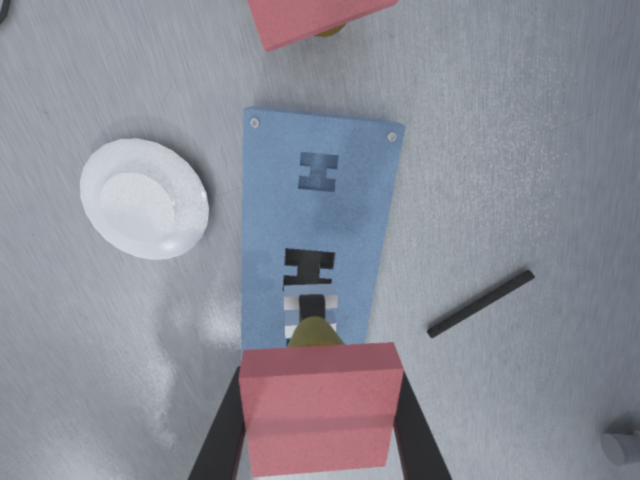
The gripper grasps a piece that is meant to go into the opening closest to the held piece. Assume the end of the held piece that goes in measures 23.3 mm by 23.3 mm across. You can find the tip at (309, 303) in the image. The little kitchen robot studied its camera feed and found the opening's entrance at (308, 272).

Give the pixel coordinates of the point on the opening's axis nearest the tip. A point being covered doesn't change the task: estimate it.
(306, 301)
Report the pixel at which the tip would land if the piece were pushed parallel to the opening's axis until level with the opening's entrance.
(310, 274)
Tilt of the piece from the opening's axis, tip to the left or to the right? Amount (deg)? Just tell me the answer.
left, 5°
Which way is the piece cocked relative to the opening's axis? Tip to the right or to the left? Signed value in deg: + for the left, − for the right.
5
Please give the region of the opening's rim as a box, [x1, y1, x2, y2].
[283, 249, 333, 294]
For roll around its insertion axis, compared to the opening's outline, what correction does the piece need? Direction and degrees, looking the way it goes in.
Clockwise 5°
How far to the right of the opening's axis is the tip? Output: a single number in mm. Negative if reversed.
1.3
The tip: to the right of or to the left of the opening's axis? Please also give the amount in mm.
right, 1.3 mm
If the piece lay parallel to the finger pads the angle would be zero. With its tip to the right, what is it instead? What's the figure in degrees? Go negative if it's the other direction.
-5
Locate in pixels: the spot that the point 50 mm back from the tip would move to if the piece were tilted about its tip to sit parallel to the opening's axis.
(306, 389)
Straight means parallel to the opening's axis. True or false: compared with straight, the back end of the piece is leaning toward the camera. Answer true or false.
false
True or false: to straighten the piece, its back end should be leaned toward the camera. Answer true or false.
true
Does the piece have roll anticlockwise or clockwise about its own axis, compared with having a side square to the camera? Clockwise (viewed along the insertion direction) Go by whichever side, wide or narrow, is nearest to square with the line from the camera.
clockwise
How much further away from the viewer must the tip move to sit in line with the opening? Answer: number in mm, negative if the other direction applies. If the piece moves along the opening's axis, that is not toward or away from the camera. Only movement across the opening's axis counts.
-1.5
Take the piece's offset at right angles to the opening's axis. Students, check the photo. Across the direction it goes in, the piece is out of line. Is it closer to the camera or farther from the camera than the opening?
Farther
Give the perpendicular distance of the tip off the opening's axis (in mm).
2.0 mm
